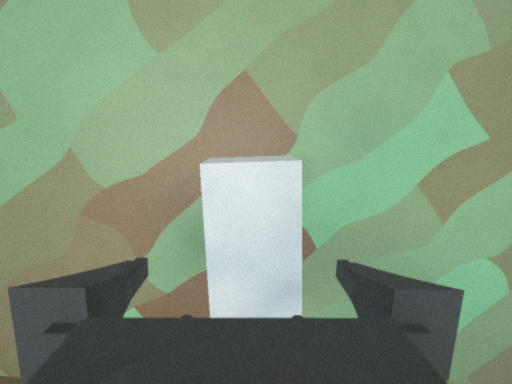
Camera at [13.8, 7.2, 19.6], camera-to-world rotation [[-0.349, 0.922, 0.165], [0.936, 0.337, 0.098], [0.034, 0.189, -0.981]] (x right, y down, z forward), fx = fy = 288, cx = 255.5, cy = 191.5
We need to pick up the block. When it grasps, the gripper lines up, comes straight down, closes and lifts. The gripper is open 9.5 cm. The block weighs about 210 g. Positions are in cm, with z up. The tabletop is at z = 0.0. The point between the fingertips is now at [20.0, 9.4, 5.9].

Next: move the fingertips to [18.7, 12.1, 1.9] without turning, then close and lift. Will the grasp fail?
Yes.

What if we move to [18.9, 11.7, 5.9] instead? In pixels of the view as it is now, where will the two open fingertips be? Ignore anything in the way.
[200, 262] and [385, 264]

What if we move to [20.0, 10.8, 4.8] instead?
[180, 265] and [353, 267]

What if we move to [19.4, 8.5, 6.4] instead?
[132, 254] and [328, 256]
